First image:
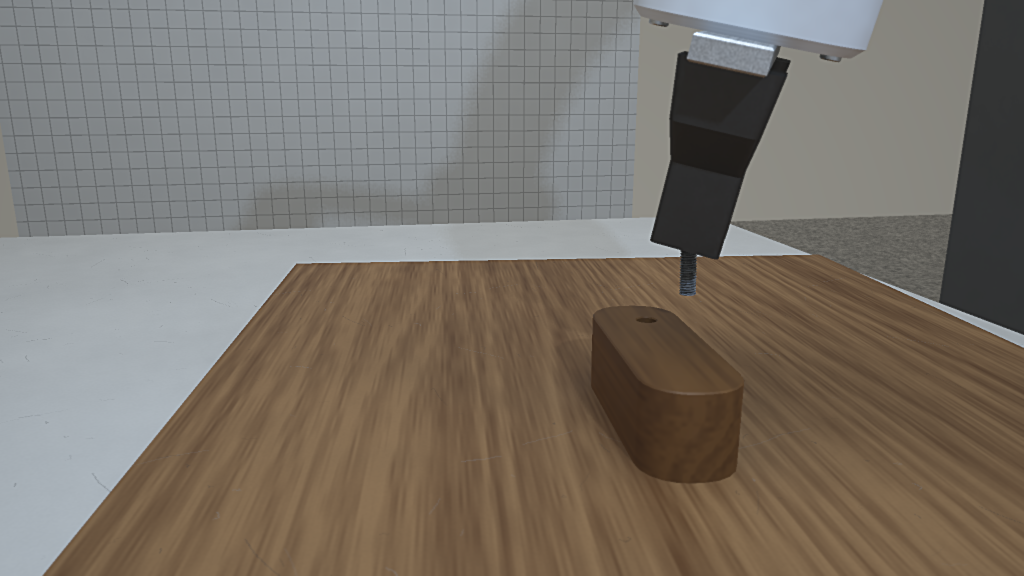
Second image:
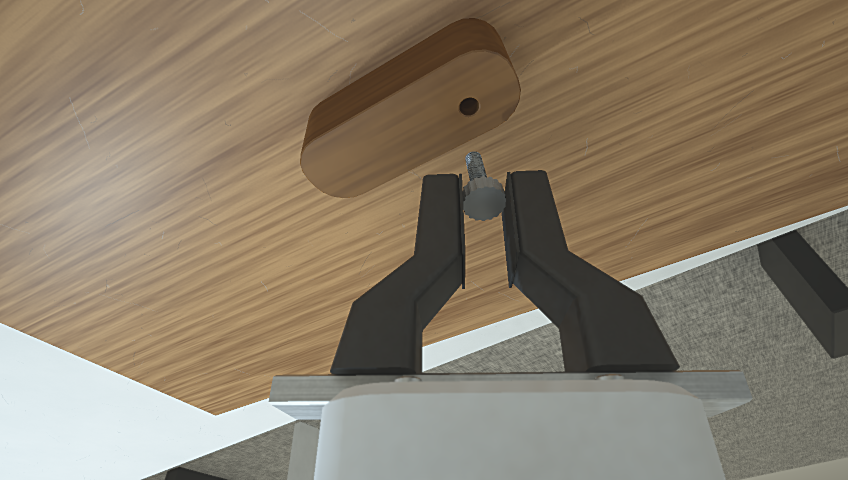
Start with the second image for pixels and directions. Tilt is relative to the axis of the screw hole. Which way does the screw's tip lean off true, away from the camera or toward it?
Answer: Away

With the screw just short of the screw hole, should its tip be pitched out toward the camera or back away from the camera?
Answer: Out toward the camera

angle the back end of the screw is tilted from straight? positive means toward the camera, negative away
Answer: +1.8°

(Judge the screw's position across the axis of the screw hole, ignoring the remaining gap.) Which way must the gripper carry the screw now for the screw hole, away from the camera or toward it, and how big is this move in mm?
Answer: Toward the camera, 11 mm.

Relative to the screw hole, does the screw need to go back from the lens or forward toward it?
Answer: Forward toward the lens, 11 mm.

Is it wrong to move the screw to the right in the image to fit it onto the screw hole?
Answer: No
